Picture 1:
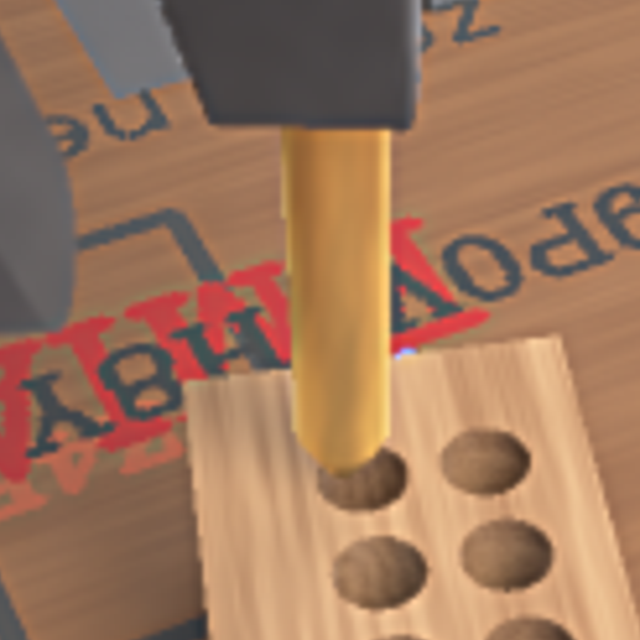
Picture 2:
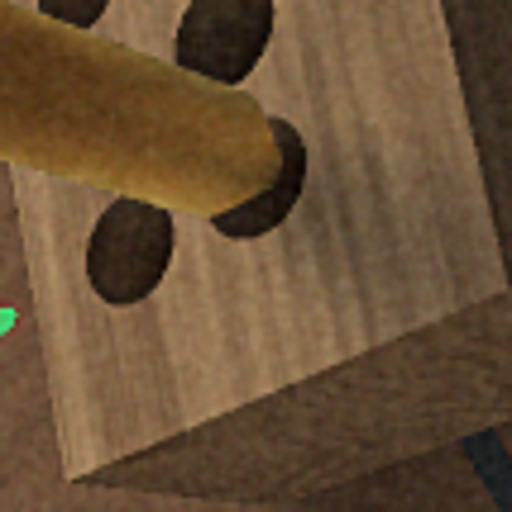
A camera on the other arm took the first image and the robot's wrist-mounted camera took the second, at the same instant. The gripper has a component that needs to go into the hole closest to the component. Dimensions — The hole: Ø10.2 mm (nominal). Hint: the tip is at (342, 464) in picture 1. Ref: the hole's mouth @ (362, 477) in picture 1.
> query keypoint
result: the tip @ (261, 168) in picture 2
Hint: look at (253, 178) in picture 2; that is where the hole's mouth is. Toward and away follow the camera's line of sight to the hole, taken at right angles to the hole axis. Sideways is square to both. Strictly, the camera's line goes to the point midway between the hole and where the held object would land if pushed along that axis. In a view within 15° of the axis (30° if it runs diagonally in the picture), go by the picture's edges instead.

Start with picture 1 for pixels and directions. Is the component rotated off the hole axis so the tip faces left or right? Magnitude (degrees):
2° left

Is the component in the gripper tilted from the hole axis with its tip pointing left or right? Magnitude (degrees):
2° left

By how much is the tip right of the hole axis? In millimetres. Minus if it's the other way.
-2.1
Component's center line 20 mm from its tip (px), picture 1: (339, 334)
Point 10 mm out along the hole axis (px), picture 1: (358, 415)
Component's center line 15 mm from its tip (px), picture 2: (138, 127)
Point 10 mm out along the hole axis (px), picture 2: (177, 151)
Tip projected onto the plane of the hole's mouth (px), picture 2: (275, 173)
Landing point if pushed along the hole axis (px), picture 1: (343, 475)

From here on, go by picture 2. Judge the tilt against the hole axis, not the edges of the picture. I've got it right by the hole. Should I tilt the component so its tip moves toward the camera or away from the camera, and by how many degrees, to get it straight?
Tip away from the camera, 2°

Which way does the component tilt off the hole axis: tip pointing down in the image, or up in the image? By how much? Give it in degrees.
1° up

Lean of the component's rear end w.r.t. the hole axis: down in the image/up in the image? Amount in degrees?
1° down
